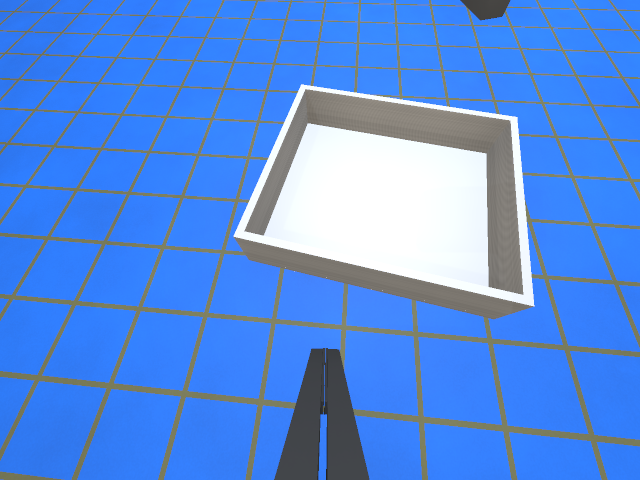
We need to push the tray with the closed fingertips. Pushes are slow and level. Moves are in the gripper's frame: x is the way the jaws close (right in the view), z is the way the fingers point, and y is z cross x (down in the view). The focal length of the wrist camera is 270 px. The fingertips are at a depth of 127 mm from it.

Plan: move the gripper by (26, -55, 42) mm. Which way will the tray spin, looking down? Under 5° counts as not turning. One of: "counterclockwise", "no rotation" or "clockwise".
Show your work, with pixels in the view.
The push goes from (325, 353) to (373, 225).
In the view, it goes mostly up.
The center of mass is at (383, 192).
The push's line passes through the center of mass.
Pushing up, through the center of mass, slides it with almost no turn.
Answer: no rotation

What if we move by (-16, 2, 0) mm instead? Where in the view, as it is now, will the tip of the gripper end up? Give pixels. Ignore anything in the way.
(290, 355)

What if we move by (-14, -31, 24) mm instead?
(300, 272)

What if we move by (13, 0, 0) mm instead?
(353, 354)
